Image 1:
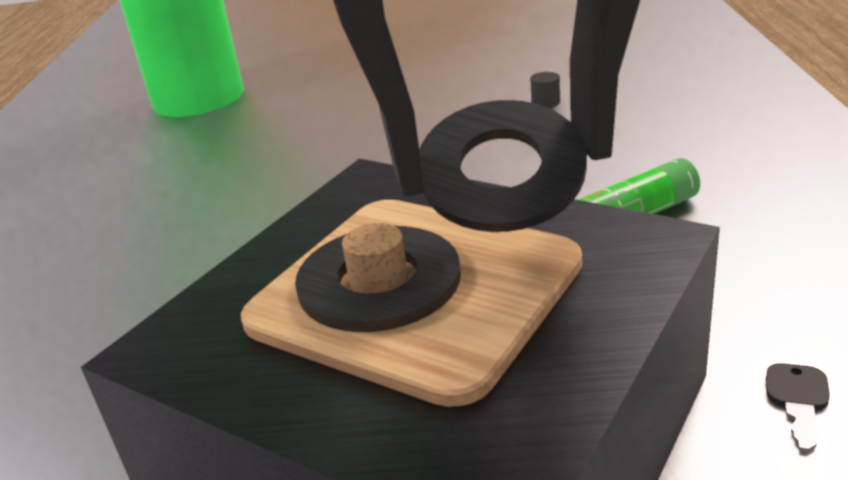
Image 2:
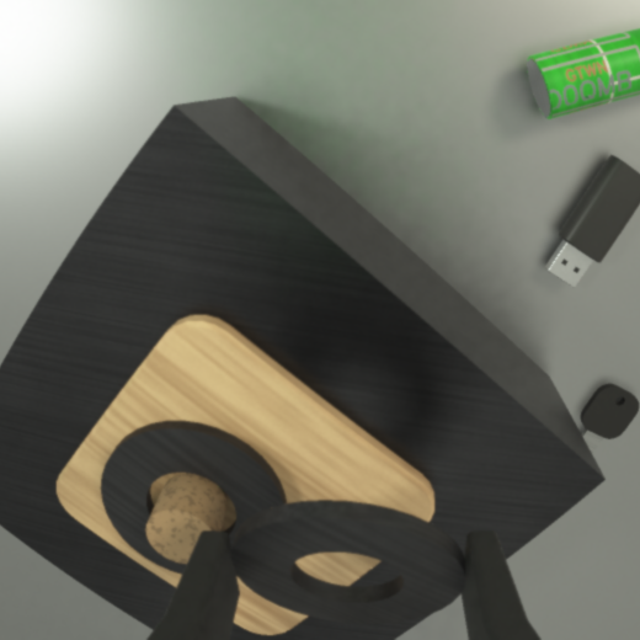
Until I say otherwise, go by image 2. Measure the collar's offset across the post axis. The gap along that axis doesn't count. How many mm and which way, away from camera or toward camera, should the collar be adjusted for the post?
17 mm away from the camera.

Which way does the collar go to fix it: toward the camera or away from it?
Away from the camera, 17 mm.

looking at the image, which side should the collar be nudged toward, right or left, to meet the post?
left

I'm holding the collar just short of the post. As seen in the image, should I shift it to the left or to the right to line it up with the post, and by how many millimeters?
To the left, 40 mm

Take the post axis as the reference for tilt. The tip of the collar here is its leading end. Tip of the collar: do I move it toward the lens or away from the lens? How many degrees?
Away from the lens, 19°

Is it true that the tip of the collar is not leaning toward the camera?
No

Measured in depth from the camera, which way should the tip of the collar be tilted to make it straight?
Away from the camera
